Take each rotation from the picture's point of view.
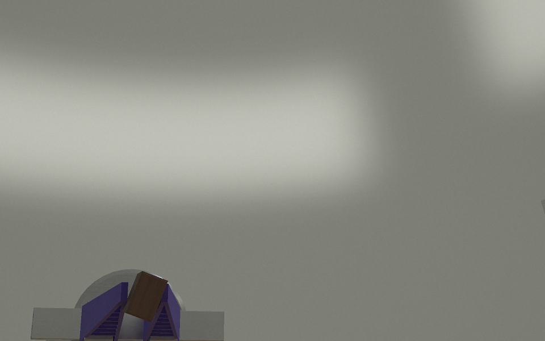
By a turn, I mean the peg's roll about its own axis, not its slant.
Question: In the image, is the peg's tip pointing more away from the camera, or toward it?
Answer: toward
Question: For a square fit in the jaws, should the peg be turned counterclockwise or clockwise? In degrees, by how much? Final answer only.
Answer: counterclockwise, 19 degrees
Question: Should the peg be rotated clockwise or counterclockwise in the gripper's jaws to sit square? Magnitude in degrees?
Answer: counterclockwise, 19 degrees
